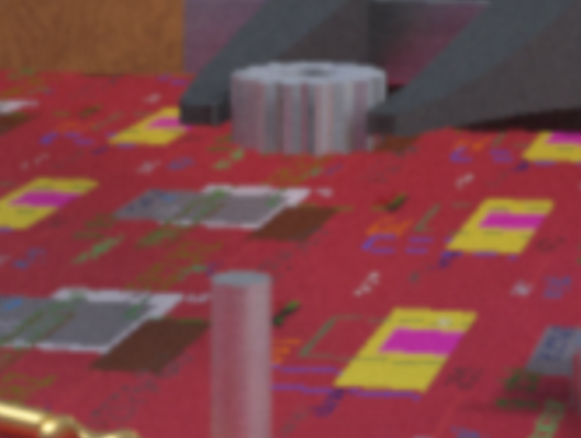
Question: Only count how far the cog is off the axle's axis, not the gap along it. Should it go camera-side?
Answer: Yes.
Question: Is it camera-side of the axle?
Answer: No.
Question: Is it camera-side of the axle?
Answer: No.
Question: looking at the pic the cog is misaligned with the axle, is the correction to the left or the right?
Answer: to the left
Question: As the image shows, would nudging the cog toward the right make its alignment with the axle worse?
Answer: Yes
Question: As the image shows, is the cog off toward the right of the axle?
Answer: Yes
